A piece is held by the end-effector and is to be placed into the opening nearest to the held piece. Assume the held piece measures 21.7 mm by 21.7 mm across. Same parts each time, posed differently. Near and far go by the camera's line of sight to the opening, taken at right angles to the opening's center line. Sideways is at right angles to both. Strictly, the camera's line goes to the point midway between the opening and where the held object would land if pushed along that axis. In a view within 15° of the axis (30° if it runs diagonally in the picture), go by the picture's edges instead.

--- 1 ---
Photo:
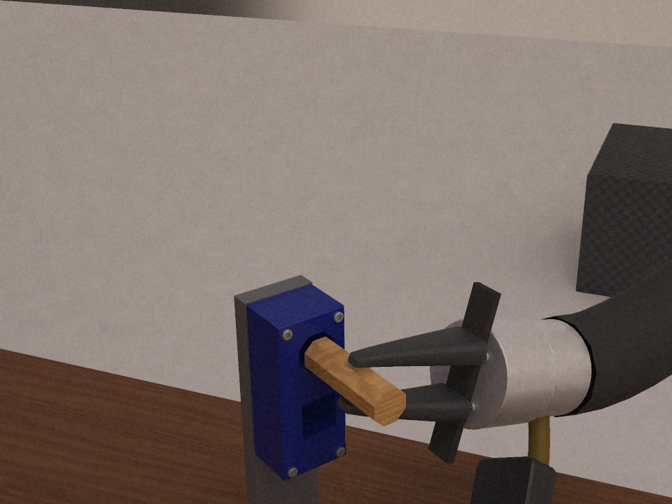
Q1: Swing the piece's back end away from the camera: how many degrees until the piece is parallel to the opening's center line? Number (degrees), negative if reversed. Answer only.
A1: -0.1
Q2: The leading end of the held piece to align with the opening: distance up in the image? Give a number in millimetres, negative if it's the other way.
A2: -0.3
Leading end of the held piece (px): (319,354)
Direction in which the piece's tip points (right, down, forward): [-0.57, -0.34, 0.75]
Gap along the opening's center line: 2.7 mm

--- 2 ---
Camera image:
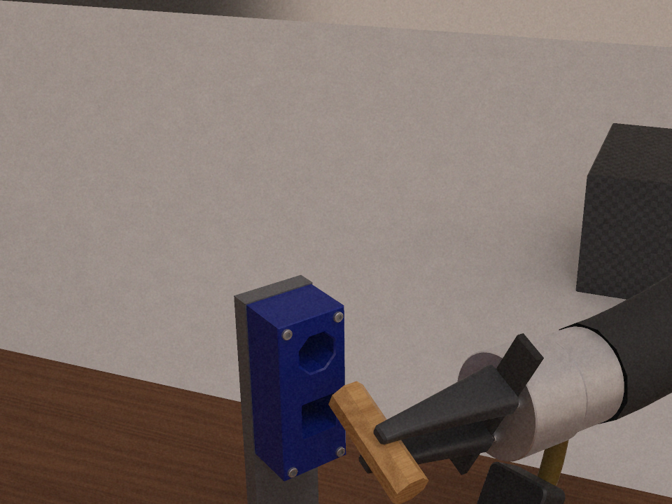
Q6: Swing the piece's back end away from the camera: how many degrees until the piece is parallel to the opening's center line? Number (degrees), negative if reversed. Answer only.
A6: -17.3
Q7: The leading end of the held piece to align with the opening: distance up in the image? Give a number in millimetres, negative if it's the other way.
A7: 9.2
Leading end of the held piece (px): (345,394)
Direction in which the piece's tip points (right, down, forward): [-0.50, -0.68, 0.53]
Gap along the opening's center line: 32.9 mm

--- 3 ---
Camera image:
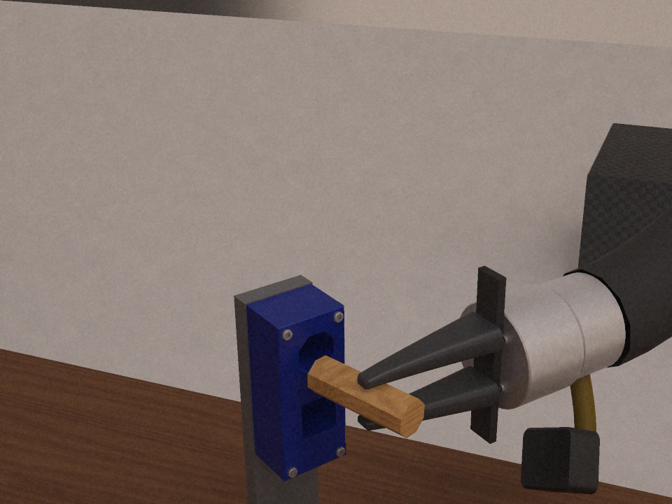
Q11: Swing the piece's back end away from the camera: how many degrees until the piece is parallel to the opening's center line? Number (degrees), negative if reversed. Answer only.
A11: -10.2
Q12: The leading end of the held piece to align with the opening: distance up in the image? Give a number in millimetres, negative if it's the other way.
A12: 8.8
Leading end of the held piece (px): (319,373)
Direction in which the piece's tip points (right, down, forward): [-0.75, -0.28, 0.60]
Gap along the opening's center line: 9.1 mm

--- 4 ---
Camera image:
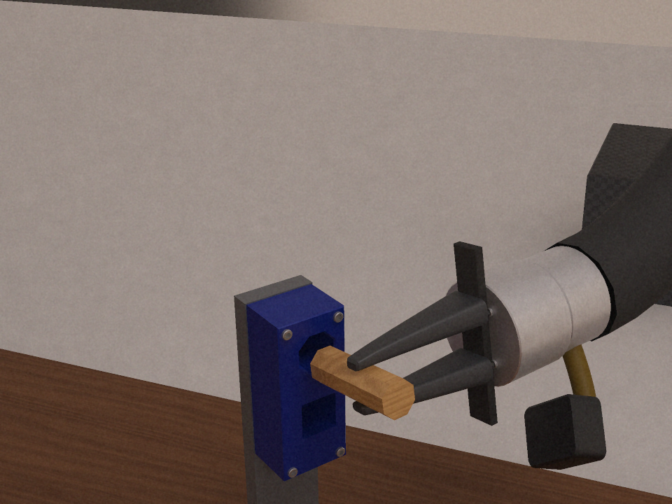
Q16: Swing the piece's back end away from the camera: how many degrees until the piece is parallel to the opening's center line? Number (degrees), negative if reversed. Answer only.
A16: 6.5
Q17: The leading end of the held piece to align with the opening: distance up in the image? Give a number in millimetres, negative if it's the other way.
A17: 2.3
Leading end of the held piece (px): (326,364)
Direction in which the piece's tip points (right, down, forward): [-0.57, -0.18, 0.80]
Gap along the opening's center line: 10.9 mm

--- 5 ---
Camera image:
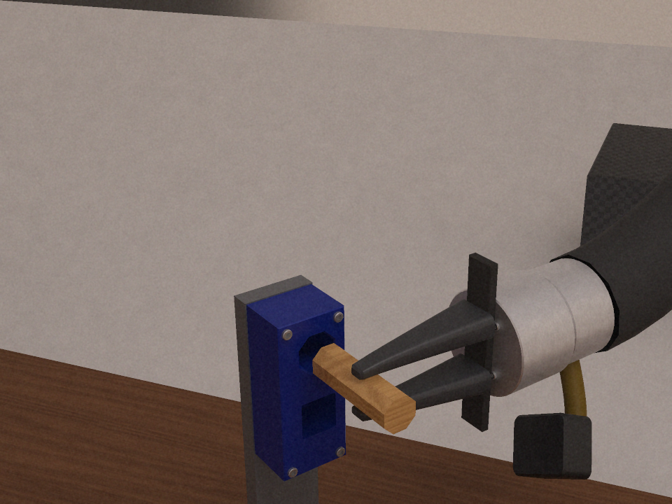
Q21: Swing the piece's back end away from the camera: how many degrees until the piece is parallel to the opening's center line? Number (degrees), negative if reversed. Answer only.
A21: 0.0
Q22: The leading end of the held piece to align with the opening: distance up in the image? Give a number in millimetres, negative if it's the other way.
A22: 0.0
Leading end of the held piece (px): (327,361)
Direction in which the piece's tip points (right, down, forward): [-0.57, -0.34, 0.75]
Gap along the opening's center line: 11.2 mm

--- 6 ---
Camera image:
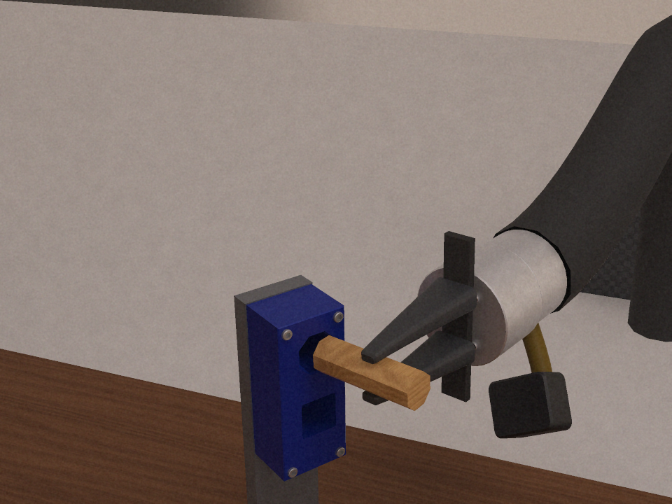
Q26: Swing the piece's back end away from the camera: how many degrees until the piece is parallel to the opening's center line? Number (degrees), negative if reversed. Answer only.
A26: -9.6
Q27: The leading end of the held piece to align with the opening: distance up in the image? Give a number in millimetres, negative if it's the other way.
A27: -2.5
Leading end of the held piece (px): (325,353)
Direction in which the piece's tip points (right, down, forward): [-0.77, -0.24, 0.60]
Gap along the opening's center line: 3.0 mm

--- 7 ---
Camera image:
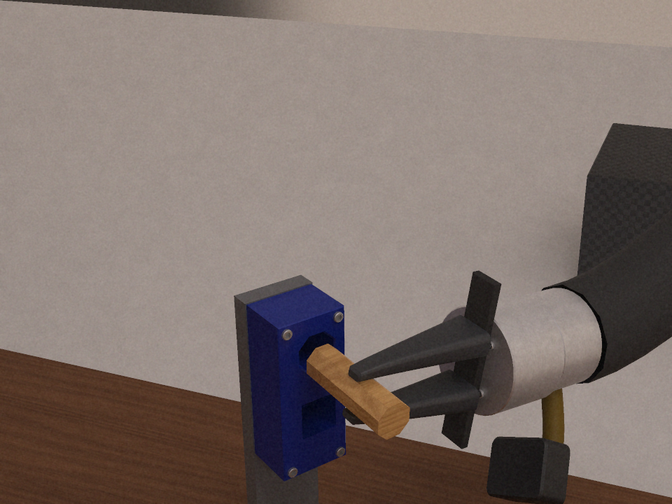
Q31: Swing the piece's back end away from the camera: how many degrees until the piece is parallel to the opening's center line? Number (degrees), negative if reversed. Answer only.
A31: -2.9
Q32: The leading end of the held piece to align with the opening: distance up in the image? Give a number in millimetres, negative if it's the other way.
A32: 2.2
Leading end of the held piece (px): (321,361)
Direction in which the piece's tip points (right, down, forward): [-0.58, -0.39, 0.72]
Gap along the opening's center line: 9.3 mm

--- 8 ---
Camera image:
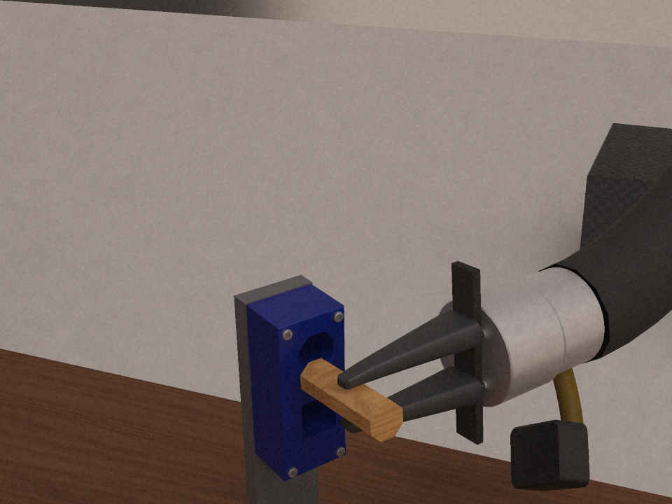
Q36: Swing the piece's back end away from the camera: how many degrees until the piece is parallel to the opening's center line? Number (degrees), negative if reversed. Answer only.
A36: 4.1
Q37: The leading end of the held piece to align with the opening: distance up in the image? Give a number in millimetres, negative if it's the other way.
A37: 11.6
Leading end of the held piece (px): (316,376)
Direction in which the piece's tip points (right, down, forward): [-0.57, -0.25, 0.79]
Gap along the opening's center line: 11.4 mm
